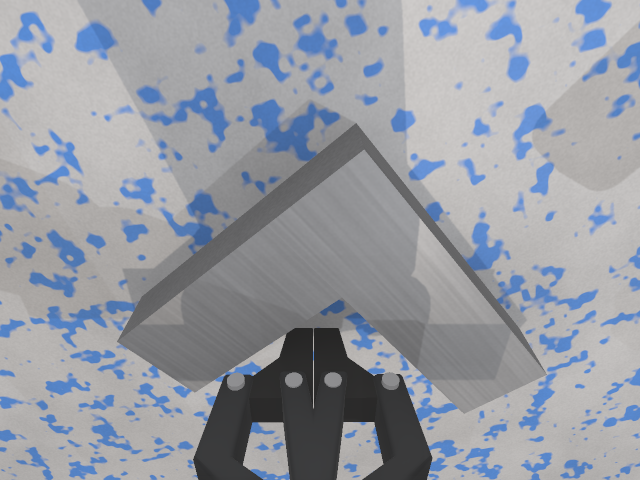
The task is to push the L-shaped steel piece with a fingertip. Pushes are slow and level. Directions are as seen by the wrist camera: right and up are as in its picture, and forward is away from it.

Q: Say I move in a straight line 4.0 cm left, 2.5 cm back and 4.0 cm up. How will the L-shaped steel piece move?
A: It slides, and turns clockwise by about 45° (seen from above).

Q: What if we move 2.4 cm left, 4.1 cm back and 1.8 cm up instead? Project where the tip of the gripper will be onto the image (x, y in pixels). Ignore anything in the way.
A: [198, 299]

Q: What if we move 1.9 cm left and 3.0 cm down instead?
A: [252, 435]
